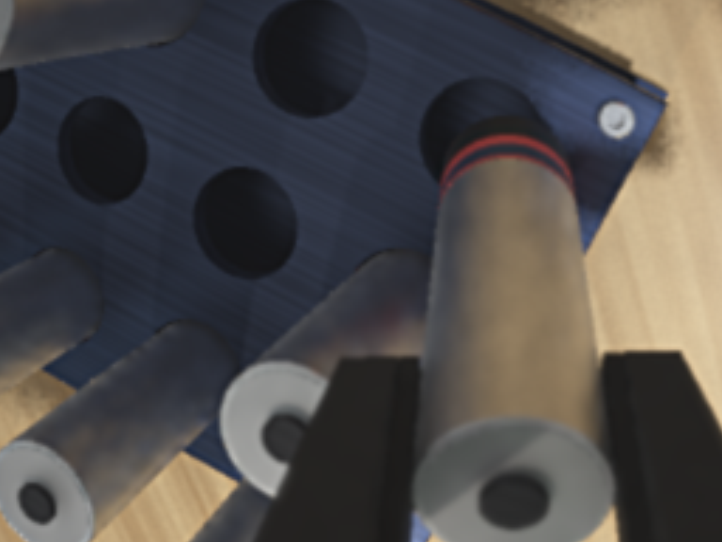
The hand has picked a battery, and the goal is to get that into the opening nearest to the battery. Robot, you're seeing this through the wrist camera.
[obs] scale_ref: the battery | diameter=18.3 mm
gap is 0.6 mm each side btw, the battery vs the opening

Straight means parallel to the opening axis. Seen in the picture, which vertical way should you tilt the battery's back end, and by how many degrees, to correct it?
Up, 15°
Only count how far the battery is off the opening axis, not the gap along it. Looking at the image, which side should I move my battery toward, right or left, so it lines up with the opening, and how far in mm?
Left, 4.8 mm
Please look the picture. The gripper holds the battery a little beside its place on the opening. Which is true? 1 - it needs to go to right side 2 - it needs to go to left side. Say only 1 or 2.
2
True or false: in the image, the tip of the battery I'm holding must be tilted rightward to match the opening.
True
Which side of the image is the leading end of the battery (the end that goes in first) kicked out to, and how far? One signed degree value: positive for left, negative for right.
10°
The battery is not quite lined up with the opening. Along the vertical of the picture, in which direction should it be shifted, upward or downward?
Upward
